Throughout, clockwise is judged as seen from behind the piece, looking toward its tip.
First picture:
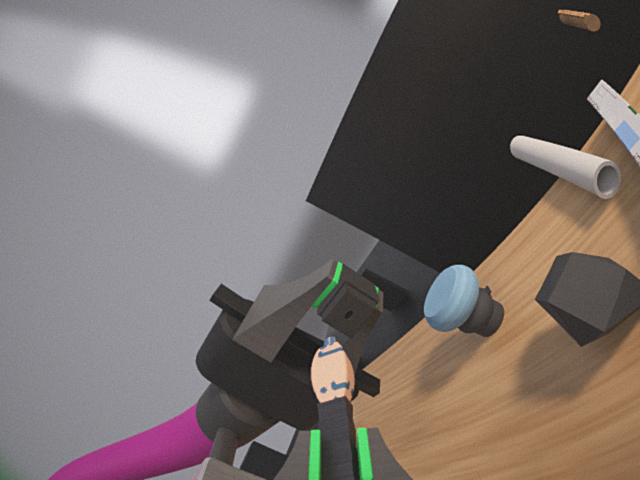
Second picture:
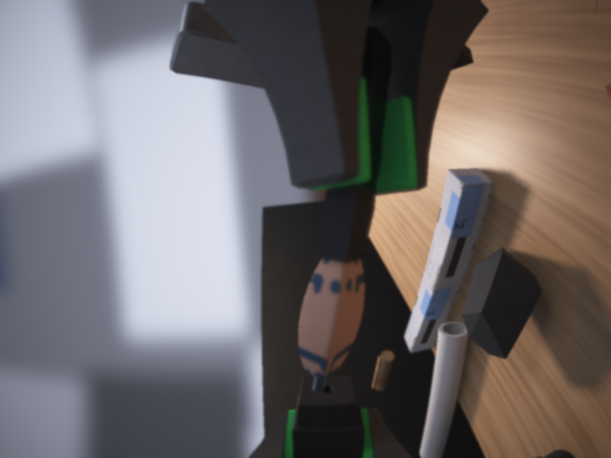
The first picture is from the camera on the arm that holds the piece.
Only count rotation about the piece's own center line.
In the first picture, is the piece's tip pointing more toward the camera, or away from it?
Away
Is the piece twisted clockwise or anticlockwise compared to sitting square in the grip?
Anticlockwise
